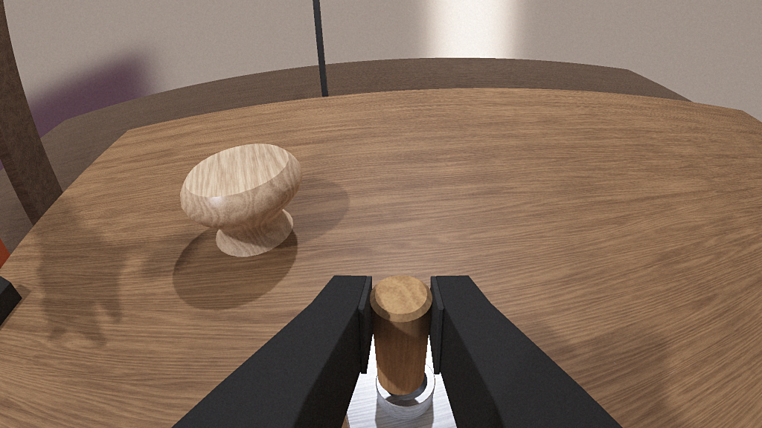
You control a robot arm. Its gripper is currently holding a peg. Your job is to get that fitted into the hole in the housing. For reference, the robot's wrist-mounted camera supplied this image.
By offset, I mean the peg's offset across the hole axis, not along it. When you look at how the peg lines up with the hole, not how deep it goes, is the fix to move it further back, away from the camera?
Yes

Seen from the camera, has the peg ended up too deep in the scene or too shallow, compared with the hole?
Too shallow

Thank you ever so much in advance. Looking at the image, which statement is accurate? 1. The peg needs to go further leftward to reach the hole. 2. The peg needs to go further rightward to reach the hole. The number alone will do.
2

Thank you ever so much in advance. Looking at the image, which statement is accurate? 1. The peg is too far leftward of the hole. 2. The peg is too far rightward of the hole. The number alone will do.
1

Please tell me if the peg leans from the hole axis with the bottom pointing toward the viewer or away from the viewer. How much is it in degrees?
0°

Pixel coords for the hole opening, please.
(405, 380)

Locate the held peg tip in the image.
(400, 376)

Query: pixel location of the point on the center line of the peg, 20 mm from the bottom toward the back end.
(400, 348)

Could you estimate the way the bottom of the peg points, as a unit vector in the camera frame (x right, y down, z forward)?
[0.04, 0.81, 0.59]

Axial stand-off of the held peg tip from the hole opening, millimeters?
11 mm

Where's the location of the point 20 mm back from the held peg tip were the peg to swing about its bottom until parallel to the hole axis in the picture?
(400, 348)

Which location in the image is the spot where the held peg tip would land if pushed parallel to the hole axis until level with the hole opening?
(400, 388)
